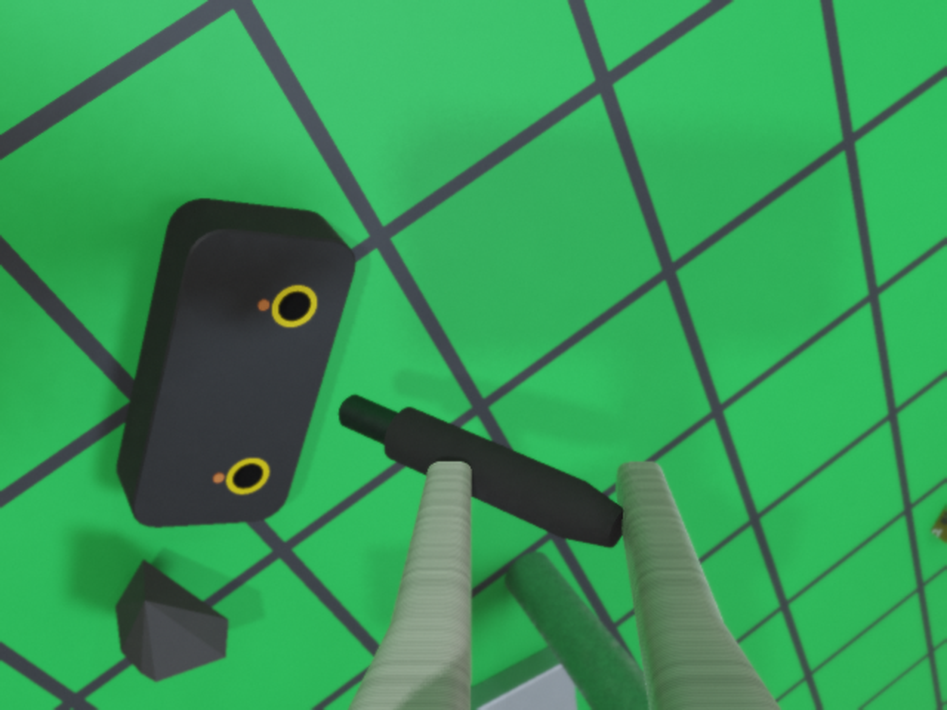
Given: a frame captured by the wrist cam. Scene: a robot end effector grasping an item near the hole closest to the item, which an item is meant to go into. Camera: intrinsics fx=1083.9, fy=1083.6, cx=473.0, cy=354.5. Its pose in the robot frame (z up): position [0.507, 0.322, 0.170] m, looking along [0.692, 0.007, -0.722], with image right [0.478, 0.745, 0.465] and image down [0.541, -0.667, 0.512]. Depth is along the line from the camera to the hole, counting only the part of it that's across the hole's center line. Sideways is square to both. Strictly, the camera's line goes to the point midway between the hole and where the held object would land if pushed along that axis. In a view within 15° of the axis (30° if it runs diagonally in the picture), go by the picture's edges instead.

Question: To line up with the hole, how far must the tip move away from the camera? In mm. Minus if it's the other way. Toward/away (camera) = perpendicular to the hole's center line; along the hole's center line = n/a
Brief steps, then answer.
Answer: Tip at (346, 408), hole at (294, 306)
Gap along the axis ≈ 28.5 mm
Pushed straight in, it lands at (285, 320)
Its miss has a component of 6.4 px away from the camera
Scale that way ≈ 4.6 px/mm
Offset = 6.4 / 4.6 = 1.4 mm
So: -1.4
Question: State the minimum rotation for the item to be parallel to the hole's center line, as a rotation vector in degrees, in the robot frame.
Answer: [24, -14, 0]
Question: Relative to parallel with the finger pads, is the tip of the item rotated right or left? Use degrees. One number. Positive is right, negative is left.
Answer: -55
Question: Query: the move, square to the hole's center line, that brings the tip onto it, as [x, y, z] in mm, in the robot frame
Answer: [-0.9, 3.0, 0.0]
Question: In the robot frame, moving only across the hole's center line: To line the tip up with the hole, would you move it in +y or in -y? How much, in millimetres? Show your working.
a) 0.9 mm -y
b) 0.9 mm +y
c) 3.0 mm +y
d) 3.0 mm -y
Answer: Move right ≈ 2.8 mm, along [0.16, 0.99, 0.00]
Move away from the camera ≈ -1.4 mm, along [0.99, -0.16, 0.00]
y: 2.8 × 0.99 + -1.4 × -0.16 = 3.0 mm
So: c
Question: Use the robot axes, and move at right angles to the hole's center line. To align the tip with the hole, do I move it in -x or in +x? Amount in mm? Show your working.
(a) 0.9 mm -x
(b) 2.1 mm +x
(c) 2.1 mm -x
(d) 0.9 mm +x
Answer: Move right ≈ 2.8 mm, along [0.16, 0.99, 0.00]
Move away from the camera ≈ -1.4 mm, along [0.99, -0.16, 0.00]
x: 2.8 × 0.16 + -1.4 × 0.99 = -0.9 mm
So: a
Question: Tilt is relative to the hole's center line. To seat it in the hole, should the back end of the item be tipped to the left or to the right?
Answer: left
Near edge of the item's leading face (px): (342, 402)
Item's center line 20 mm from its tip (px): (449, 454)
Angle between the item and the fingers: 56 degrees
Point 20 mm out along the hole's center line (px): (336, 365)
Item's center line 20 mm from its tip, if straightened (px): (398, 484)
